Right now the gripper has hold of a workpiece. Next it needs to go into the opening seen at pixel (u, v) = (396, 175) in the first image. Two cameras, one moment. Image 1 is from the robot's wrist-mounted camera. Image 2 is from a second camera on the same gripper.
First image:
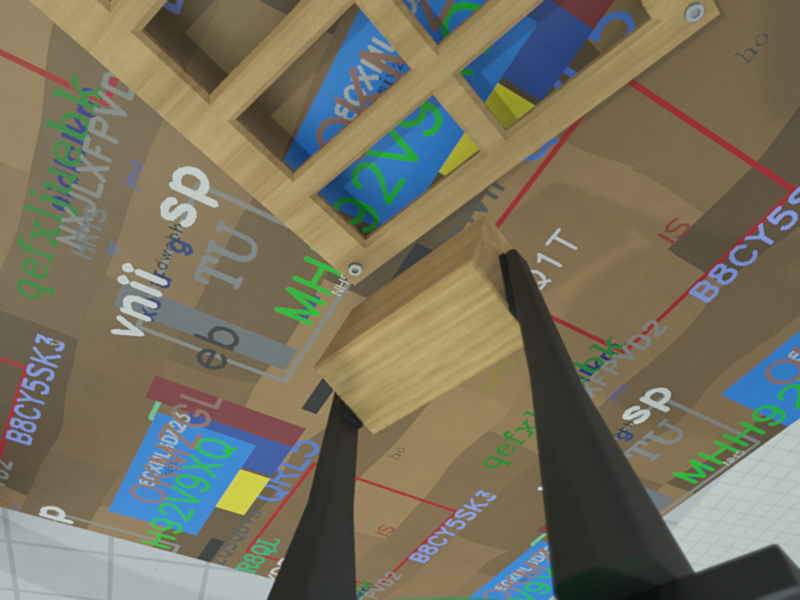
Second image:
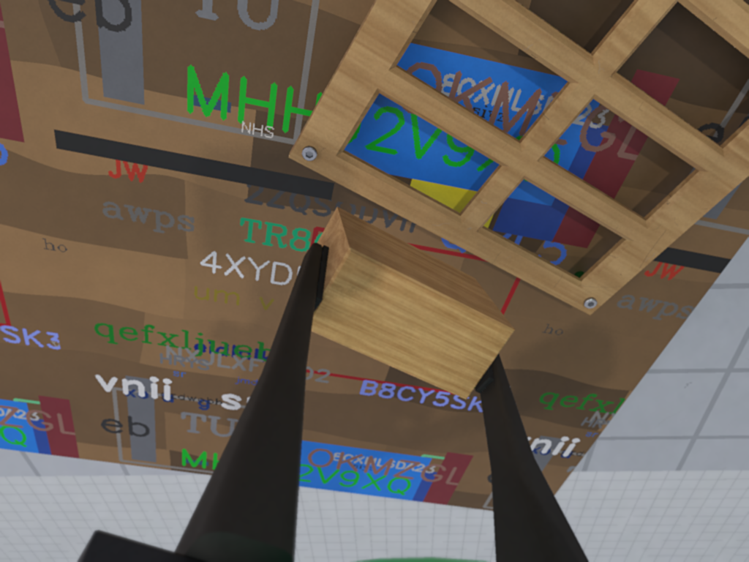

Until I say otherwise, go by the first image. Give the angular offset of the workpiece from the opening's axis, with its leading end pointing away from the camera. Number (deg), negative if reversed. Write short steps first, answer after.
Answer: Leading end at (441, 293)
30 mm back along its center line: (423, 340)
If it were straight, that would be at (450, 364)
The difference has a component of 21.8 px towards the camera
At about 2.94 px/mm, that's 21.8 / 2.94 = 7.4 mm
Its tail end leans asin(7.4 / 30) = 14° that way, so its leading end points away from the camera
So: 14
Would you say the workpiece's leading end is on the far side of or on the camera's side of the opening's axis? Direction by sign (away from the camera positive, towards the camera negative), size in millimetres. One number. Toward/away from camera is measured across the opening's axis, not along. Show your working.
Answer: The first image: leading end at (441, 293), opening at (396, 175)
The second image: leading end at (388, 275), opening at (423, 161)
Let g be the gap along the axis, d the offset away from the first image's camera, and s the offset to the right in the first image
s ≈ 10.5 mm
In the first image it looks 34.4 mm out along the axis: 0.44 g + 0.9 d - 0.05 s = 34.4
In the second image it looks -14.4 mm across the axis (right is positive): -0.97 d + 0.25 s = -14.4
Solving: g = 43.5 mm, d = 17.6 mm
So: 17.6
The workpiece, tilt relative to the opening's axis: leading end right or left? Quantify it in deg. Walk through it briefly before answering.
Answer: Leading end at (441, 293)
30 mm back along its center line: (423, 340)
If it were straight, that would be at (450, 364)
The difference has a component of 24.4 px left
At about 3.97 px/mm, that's 24.4 / 3.97 = 6.1 mm
Its tail end leans asin(6.1 / 30) = 12° that way, so its leading end points right
So: 12° right
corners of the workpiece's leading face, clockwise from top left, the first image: (356, 307), (486, 215), (534, 278), (402, 362)
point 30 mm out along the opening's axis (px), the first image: (398, 221)
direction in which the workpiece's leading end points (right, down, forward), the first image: [0.21, -0.41, 0.89]
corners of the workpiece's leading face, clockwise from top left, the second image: (337, 209), (471, 278), (434, 334), (302, 272)
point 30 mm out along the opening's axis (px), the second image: (428, 207)
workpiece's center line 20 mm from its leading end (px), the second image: (400, 301)
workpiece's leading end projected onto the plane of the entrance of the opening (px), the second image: (387, 202)
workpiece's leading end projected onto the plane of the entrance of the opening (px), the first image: (432, 219)
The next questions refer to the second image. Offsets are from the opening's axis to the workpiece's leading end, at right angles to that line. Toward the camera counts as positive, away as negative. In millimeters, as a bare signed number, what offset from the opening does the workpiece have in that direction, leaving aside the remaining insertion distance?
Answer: -15.6
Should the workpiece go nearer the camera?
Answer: Yes
